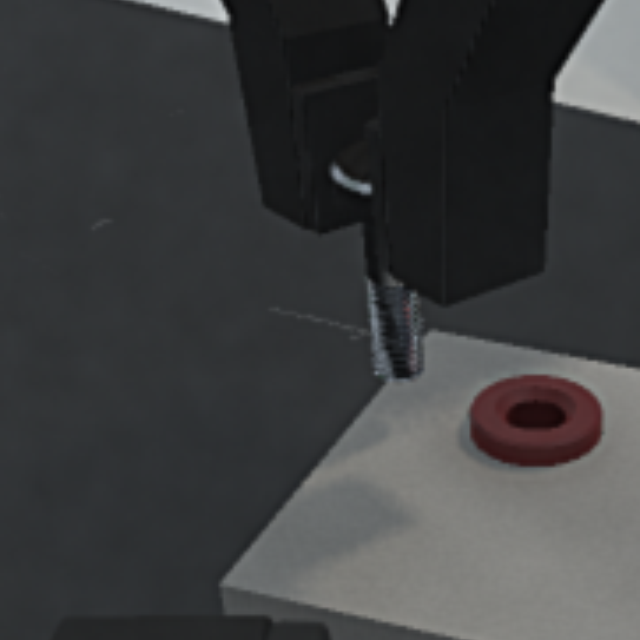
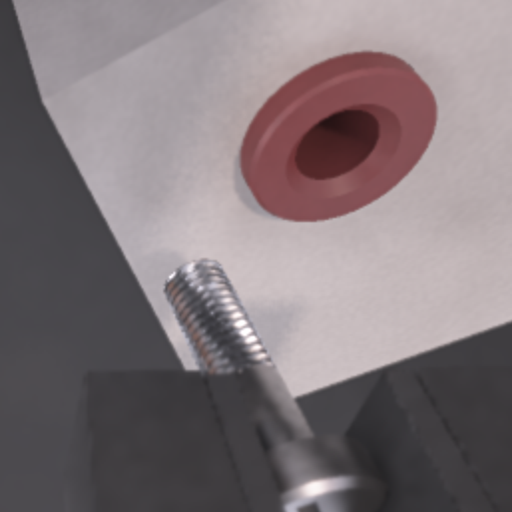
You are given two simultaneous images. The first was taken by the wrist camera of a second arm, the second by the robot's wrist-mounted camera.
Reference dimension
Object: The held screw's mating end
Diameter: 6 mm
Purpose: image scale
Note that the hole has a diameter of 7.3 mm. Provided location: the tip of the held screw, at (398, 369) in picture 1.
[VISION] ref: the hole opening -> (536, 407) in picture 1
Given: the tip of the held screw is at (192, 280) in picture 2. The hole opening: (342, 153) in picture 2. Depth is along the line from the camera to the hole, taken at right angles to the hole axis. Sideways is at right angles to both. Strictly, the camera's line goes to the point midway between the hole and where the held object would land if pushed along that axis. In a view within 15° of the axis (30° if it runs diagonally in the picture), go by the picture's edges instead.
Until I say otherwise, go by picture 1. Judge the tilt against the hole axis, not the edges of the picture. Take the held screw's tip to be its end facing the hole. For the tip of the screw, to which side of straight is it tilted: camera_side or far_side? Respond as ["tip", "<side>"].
["tip", "far_side"]
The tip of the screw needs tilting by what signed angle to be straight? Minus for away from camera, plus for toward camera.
+5°
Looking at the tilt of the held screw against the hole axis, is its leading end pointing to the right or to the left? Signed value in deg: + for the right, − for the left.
-1
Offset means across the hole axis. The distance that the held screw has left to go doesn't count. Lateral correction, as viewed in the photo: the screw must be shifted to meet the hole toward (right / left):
Right
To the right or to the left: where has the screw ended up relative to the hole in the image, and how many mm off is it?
To the left, 16.0 mm
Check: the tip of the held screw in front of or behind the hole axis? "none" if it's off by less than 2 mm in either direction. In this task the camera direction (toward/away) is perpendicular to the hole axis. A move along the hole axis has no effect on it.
behind
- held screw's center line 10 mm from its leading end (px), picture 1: (394, 297)
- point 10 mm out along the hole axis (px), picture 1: (535, 333)
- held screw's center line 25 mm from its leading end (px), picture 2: (305, 505)
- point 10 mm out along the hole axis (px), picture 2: (392, 223)
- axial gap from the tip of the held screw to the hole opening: 3.9 mm
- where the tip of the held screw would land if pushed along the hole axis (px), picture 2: (181, 254)
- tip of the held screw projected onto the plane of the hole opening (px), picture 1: (401, 397)
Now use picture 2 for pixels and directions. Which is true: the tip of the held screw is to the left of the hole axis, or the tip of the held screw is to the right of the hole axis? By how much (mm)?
left, 16.2 mm
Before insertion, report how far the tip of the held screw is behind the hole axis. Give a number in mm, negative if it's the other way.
+1.7
